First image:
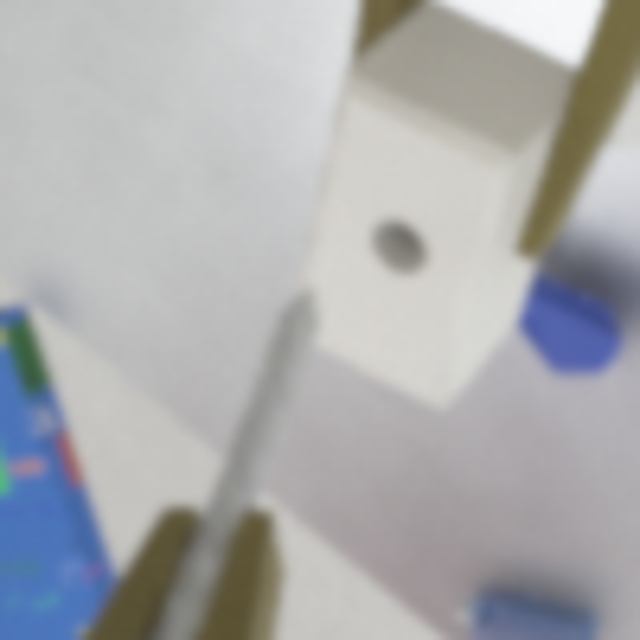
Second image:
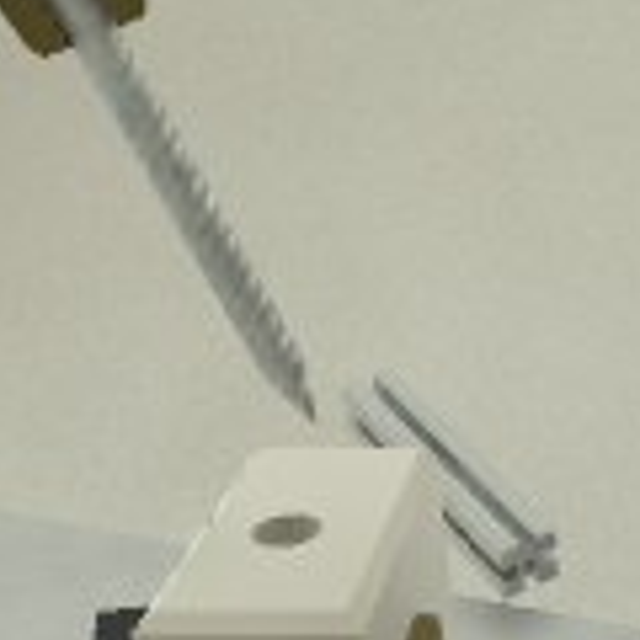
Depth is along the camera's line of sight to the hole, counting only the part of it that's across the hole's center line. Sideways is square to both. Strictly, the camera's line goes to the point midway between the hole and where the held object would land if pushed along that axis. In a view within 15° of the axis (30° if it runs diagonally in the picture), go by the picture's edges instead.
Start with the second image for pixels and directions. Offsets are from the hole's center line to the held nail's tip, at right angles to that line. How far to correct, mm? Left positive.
3.5 mm
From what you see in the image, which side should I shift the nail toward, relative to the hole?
The left
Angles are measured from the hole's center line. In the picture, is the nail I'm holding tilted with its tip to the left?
No
